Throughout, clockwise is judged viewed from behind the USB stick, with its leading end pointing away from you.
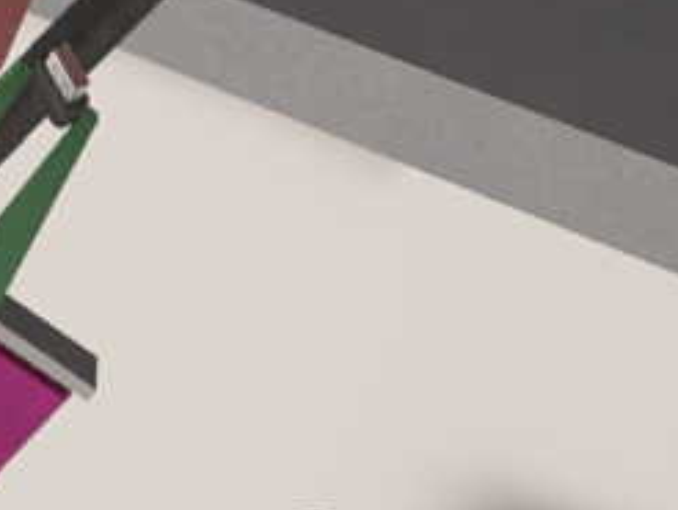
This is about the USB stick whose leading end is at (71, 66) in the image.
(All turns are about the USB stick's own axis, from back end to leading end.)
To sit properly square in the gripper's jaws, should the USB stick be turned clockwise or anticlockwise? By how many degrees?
27° clockwise
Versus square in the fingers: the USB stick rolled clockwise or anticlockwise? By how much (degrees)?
27° anticlockwise
